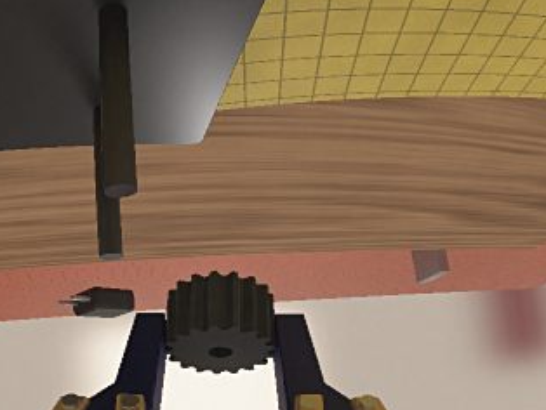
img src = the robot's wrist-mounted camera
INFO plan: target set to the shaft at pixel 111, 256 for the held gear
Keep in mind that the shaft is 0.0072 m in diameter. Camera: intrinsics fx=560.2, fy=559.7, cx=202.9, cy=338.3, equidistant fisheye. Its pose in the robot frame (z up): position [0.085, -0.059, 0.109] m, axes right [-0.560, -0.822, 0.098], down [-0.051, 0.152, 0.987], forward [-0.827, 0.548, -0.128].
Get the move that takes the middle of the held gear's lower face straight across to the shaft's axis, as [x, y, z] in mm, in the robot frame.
[29.6, 17.8, 0.0]
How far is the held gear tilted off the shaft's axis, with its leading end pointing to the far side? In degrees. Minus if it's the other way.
19.4
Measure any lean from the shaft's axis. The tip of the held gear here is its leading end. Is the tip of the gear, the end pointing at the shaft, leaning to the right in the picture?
Yes
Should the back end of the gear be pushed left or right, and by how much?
Right, 7.0°
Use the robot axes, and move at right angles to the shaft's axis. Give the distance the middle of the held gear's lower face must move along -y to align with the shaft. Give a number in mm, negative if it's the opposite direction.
-17.8
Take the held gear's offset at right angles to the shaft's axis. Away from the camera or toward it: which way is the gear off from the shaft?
away
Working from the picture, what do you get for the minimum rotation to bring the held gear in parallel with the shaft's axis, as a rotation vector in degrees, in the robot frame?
[-6, -20, 0]
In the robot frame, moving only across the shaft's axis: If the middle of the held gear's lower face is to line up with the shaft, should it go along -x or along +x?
+x
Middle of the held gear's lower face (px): (220, 300)
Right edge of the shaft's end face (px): (123, 255)
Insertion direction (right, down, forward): [-0.10, -0.99, 0.13]
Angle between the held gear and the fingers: 25.6 degrees
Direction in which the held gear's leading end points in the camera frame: [0.02, -0.89, 0.45]
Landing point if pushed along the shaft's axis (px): (215, 259)
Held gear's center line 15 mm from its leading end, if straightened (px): (225, 347)
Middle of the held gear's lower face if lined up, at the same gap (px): (114, 301)
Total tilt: 20.6 degrees
